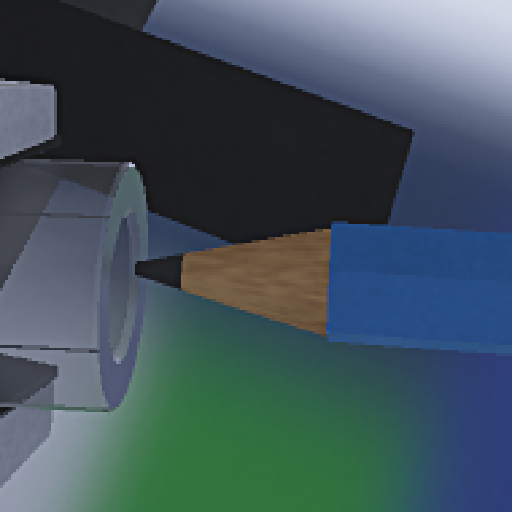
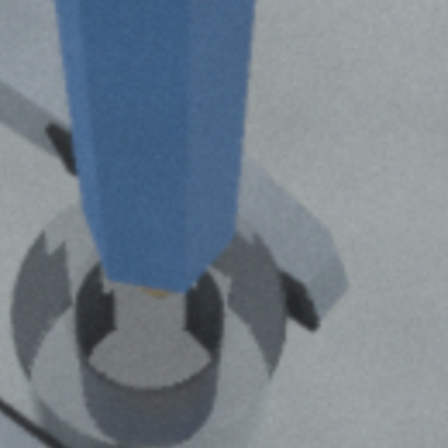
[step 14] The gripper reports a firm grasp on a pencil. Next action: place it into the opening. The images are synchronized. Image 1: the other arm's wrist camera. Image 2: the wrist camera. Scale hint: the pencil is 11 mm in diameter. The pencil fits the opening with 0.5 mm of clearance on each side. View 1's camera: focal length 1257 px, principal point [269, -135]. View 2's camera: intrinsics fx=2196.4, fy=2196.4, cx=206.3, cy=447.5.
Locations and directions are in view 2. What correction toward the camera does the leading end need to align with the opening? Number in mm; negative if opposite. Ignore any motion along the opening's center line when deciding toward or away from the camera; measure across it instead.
1
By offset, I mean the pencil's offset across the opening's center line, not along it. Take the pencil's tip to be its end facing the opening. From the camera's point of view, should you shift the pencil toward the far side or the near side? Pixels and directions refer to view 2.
The near side
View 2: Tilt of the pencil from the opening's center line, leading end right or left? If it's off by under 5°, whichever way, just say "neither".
neither
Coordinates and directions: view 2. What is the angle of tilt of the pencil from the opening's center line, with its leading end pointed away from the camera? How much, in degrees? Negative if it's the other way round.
1
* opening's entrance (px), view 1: [125, 284]
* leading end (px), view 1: [135, 268]
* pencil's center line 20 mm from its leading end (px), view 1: [352, 283]
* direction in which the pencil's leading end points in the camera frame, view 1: [-0.99, -0.04, 0.10]
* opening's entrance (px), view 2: [149, 312]
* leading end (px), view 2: [160, 292]
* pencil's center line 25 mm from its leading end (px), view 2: [157, 192]
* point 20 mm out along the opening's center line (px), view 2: [148, 231]
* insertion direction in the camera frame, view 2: [-0.02, 0.22, 0.97]
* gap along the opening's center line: 1 mm
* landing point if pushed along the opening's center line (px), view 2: [160, 295]
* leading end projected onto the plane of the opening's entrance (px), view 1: [124, 268]
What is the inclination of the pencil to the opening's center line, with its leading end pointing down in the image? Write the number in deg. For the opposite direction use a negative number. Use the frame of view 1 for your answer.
-1
